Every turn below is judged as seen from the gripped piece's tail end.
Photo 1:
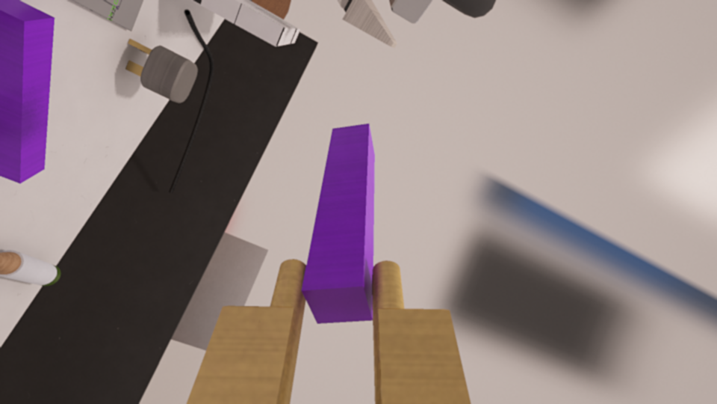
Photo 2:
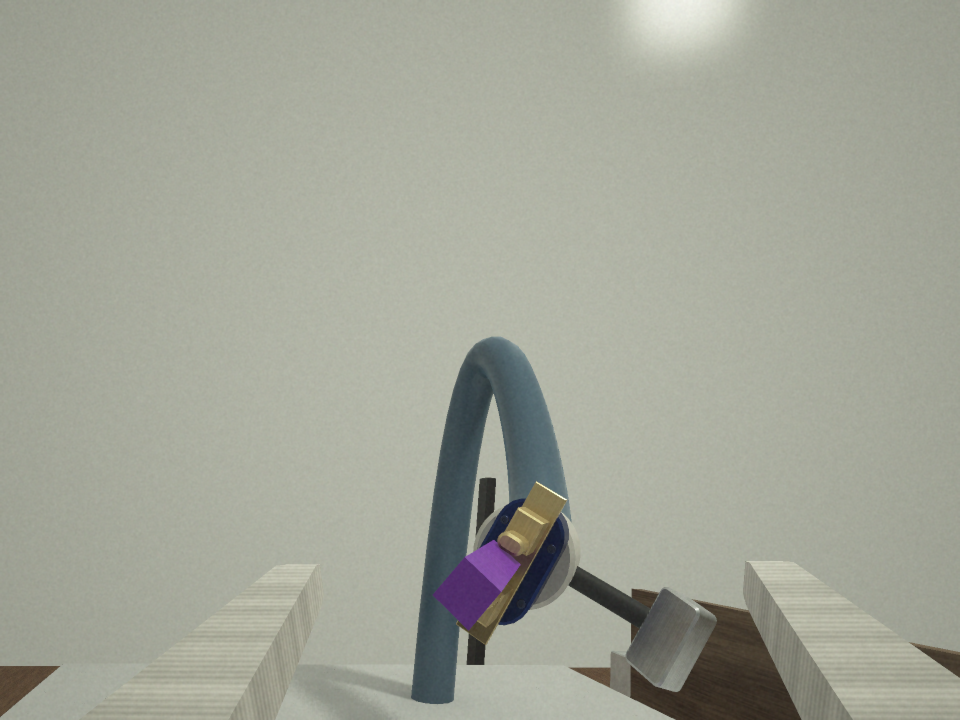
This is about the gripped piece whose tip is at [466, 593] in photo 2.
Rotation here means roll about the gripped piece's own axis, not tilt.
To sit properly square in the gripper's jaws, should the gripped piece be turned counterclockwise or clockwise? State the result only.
clockwise
